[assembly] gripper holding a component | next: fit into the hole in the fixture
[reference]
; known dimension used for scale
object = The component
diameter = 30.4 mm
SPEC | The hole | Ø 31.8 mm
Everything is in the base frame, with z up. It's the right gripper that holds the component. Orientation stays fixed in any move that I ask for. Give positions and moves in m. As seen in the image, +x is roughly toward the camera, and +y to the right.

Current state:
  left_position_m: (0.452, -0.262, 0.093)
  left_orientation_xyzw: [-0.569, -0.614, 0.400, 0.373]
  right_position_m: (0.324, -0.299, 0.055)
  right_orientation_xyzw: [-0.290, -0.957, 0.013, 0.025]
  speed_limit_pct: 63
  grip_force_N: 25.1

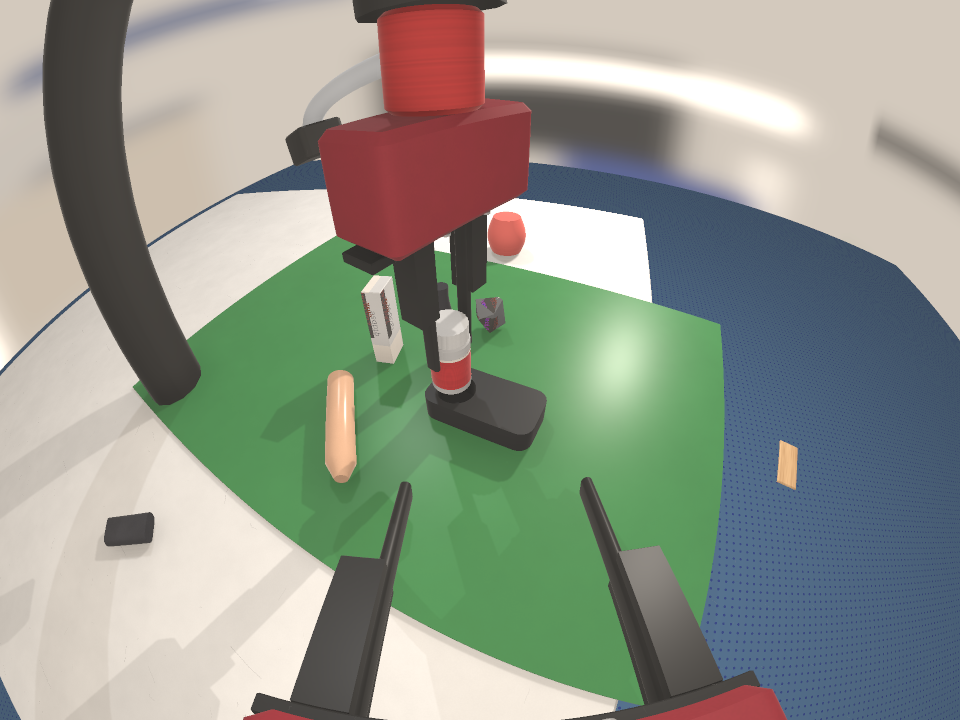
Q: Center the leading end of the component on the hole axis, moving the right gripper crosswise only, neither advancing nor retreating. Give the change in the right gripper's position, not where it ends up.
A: (0.001, 0.003, 0.000)
